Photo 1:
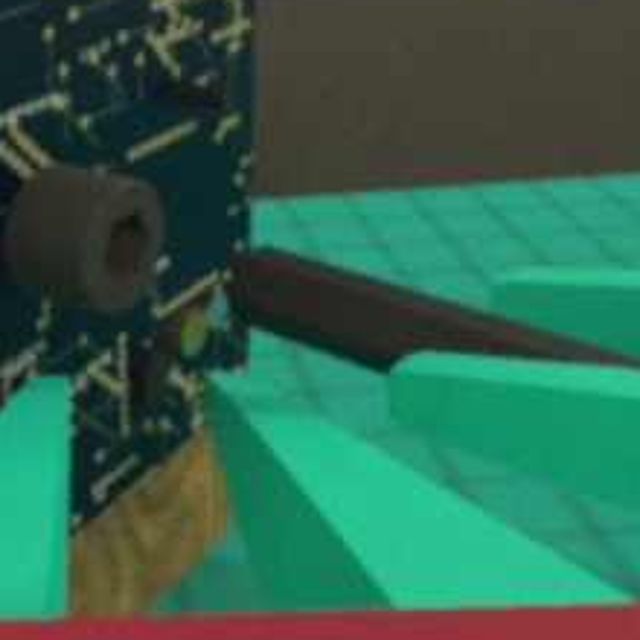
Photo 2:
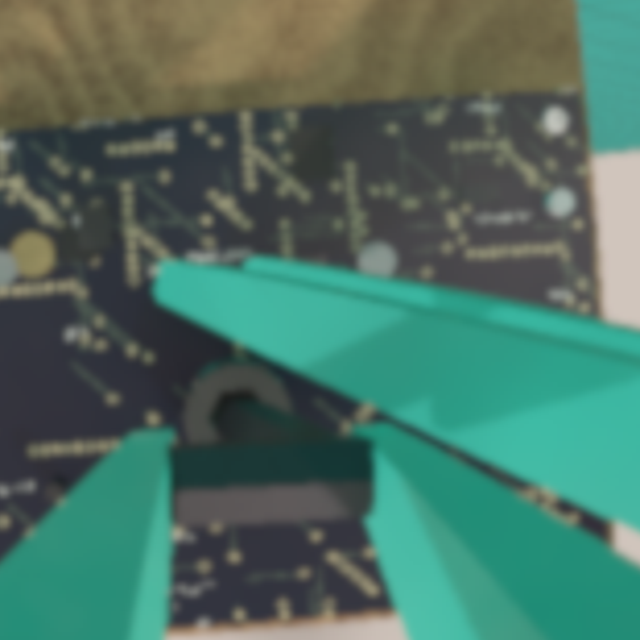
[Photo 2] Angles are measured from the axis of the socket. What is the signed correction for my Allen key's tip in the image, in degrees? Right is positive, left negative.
9°
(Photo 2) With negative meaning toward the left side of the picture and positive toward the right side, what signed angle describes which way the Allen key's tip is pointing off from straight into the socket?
-9°
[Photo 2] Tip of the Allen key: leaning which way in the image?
Left
